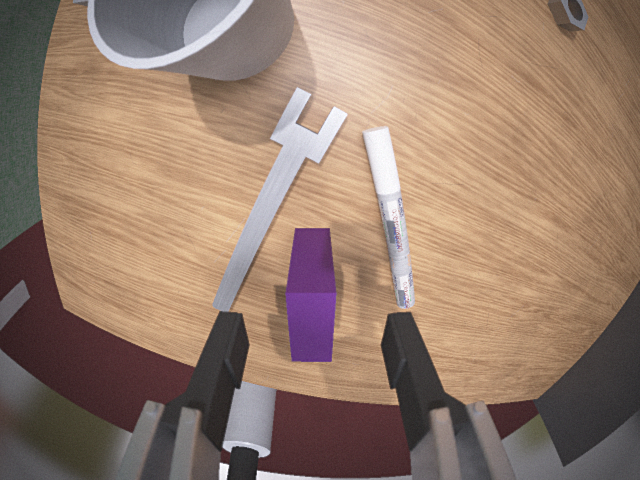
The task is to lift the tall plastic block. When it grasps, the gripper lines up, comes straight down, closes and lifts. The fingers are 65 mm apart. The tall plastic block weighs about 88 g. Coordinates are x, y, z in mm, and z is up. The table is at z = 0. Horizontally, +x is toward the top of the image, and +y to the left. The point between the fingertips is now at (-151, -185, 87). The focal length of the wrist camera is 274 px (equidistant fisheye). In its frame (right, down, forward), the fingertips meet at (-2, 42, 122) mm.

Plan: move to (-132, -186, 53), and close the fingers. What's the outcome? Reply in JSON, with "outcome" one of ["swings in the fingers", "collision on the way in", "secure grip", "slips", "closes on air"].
{"outcome": "secure grip"}

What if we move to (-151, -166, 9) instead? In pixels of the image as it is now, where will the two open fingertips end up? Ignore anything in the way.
(242, 247) and (334, 248)

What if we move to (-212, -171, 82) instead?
(243, 385) and (345, 388)

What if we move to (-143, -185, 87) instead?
(243, 317) and (386, 318)

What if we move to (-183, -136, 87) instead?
(178, 359) and (285, 369)

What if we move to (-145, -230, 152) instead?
(359, 465) and (528, 424)

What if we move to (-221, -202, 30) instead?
(296, 338) and (378, 336)

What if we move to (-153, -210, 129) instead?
(294, 415) and (459, 400)

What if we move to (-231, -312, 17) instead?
(423, 329) and (482, 322)
